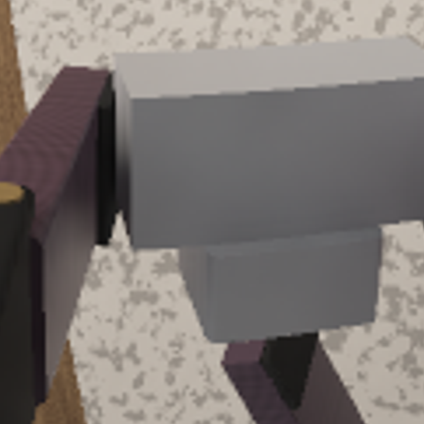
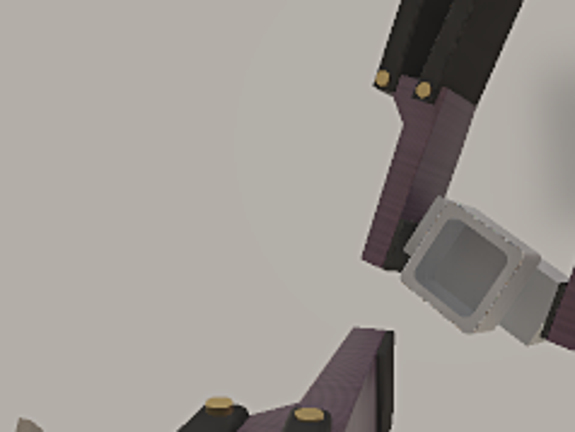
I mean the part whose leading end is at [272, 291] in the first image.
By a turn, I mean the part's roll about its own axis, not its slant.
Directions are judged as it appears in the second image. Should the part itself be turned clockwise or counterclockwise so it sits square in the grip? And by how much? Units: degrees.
counterclockwise, 14°
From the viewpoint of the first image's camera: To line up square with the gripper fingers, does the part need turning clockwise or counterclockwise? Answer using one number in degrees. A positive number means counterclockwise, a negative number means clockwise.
-14
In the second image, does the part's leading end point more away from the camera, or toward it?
toward
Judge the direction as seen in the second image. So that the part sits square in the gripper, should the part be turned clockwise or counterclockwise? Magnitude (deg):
counterclockwise, 14°
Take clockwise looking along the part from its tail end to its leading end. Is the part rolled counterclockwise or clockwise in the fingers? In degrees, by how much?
counterclockwise, 14°
